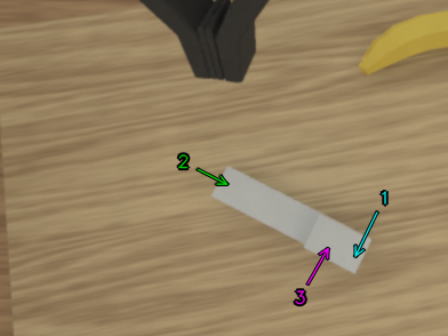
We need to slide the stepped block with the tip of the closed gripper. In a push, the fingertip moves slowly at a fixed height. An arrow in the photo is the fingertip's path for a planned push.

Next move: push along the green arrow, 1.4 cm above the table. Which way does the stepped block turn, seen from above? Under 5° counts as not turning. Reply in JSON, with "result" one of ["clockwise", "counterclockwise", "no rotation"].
{"result": "no rotation"}
